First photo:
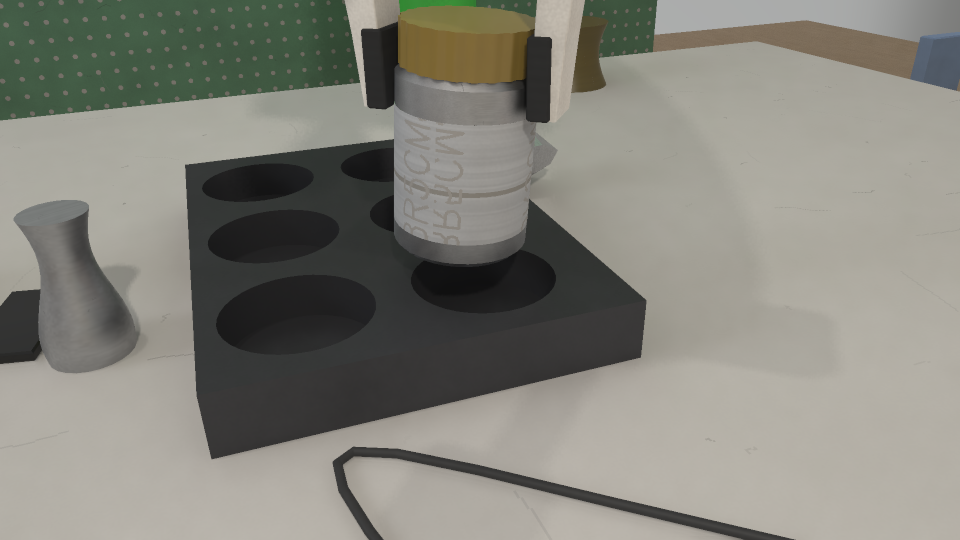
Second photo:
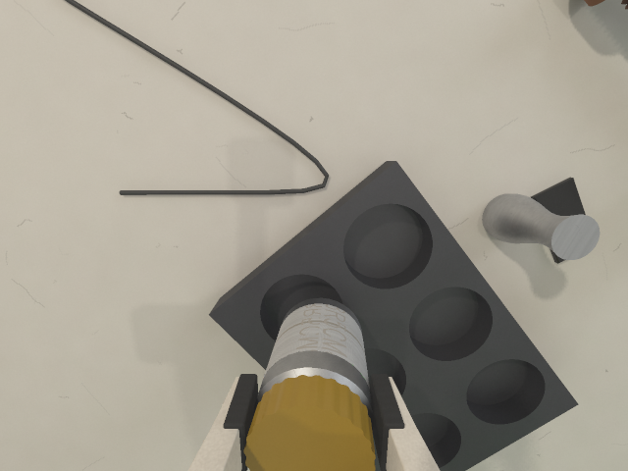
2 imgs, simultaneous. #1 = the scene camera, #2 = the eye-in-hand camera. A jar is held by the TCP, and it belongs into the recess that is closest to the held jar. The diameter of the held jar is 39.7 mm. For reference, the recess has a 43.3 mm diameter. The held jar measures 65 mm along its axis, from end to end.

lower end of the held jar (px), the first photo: (459, 238)
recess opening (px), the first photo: (483, 276)
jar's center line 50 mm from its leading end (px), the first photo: (467, 74)
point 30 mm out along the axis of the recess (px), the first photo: (481, 181)
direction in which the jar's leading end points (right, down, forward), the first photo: [-0.06, 0.87, 0.48]
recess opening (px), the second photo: (302, 313)
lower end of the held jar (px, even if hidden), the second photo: (321, 333)
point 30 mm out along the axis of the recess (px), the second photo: (299, 349)
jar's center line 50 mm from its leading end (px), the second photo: (312, 417)
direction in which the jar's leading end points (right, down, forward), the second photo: [0.08, -0.25, 0.97]
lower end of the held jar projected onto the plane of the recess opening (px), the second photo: (320, 323)
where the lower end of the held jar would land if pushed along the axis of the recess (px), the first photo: (460, 263)
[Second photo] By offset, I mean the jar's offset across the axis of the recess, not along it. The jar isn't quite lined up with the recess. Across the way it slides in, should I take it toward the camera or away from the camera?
toward
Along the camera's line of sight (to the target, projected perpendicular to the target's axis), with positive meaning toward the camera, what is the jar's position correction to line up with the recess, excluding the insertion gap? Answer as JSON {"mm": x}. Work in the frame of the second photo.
{"mm": 6}
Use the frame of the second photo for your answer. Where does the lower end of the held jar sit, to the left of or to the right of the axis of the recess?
right
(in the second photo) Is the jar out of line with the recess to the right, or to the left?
right
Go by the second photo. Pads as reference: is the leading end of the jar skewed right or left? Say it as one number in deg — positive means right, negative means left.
4.4
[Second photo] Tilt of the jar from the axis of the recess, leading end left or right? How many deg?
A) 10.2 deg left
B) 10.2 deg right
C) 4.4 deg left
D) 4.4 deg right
D
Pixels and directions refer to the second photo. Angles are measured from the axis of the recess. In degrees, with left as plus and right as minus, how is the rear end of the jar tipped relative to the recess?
+4.4°
